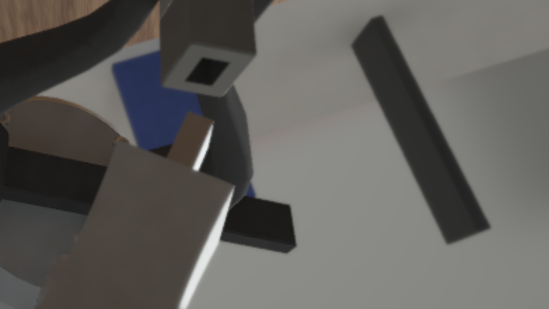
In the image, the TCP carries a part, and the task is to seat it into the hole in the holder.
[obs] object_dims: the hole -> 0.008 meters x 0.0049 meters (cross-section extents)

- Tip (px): [198, 128]
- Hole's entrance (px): [207, 72]
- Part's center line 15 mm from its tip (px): [163, 207]
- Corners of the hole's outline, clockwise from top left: [202, 56], [230, 62], [211, 86], [184, 81]
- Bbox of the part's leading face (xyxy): [184, 110, 214, 145]
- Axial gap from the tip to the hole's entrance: 11 mm
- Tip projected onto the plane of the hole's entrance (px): [196, 66]
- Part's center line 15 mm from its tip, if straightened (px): [202, 220]
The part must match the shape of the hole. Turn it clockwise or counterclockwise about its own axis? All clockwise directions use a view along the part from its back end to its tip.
Clockwise
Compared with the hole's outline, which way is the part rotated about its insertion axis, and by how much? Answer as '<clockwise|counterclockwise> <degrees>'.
counterclockwise 16.3
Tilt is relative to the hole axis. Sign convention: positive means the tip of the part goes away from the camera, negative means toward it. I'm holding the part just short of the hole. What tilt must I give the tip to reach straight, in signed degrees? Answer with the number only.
-9.0
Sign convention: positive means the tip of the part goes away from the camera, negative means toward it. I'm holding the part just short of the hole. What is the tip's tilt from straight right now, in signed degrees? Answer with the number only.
9.0
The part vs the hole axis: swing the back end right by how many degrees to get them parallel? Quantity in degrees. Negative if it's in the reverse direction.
+21.1
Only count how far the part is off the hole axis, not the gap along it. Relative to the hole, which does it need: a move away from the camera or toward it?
away
